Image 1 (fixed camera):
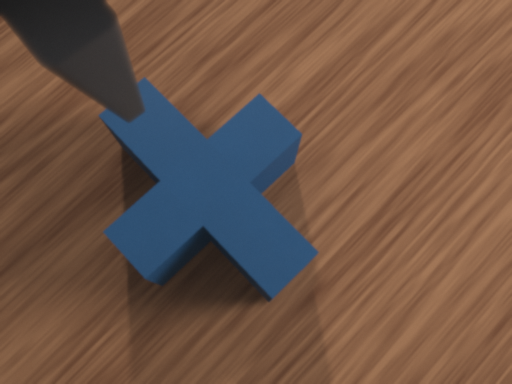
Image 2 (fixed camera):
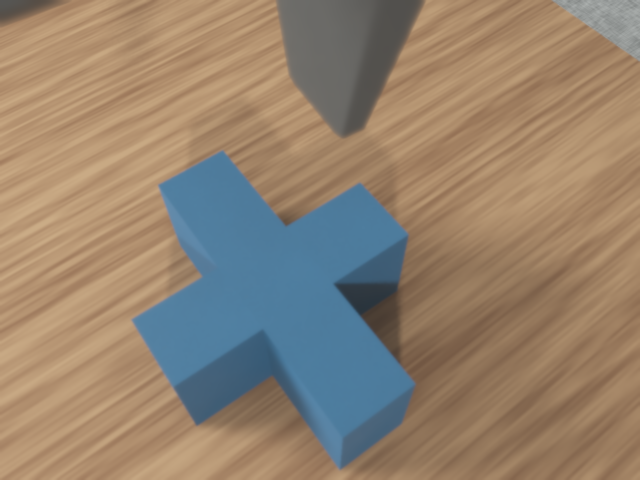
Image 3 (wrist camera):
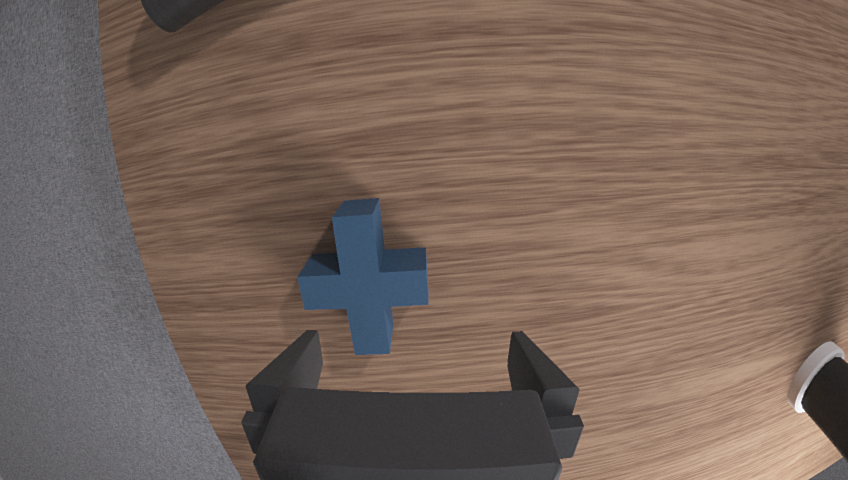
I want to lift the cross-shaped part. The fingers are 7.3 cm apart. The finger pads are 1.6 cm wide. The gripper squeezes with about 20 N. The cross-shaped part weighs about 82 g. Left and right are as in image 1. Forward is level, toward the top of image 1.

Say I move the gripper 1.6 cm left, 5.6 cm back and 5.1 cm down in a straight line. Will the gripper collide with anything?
No
